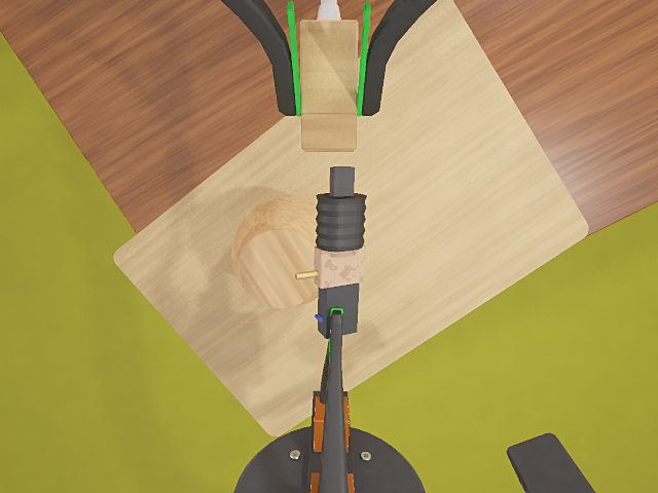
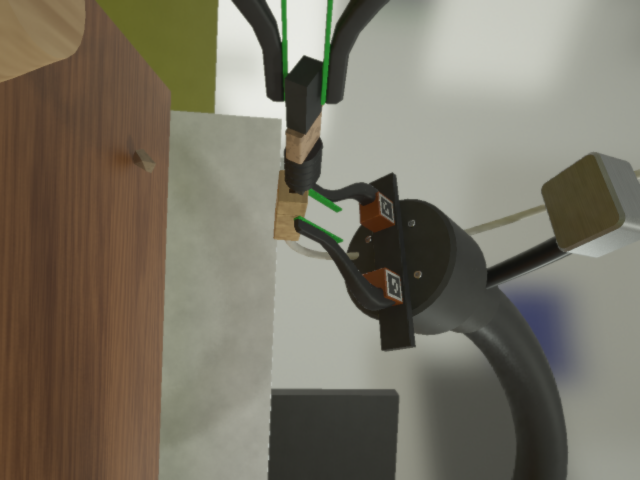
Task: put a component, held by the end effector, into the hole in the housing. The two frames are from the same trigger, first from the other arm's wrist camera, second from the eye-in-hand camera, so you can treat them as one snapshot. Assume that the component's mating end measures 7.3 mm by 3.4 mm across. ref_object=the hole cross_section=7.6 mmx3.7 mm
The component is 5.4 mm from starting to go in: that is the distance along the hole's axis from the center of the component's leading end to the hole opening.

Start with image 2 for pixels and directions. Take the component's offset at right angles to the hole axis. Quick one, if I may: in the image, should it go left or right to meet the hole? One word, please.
left

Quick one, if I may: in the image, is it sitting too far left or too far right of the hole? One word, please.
right

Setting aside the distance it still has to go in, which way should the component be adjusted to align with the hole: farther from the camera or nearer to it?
Farther

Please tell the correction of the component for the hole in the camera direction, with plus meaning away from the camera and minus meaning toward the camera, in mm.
+4 mm

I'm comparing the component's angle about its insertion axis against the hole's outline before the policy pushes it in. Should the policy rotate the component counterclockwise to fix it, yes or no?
Yes.

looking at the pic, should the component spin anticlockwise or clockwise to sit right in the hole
anticlockwise

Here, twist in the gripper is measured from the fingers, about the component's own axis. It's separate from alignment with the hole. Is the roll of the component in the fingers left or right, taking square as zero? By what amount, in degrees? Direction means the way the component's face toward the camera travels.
left, 26°
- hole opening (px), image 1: x=328, y=150
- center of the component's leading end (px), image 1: x=342, y=166
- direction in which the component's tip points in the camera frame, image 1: [0.02, -0.96, -0.28]
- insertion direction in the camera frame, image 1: [0.00, -0.98, -0.17]
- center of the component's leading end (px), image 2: x=302, y=188
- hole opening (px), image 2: x=293, y=186
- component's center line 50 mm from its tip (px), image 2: x=304, y=94
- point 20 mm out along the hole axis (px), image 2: x=298, y=157
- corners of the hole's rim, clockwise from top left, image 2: x=289, y=179, x=297, y=179, x=297, y=193, x=289, y=193
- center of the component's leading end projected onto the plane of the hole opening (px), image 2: x=301, y=195
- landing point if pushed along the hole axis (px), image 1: x=342, y=149

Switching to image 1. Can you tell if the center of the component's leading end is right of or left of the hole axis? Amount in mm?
right, 4 mm
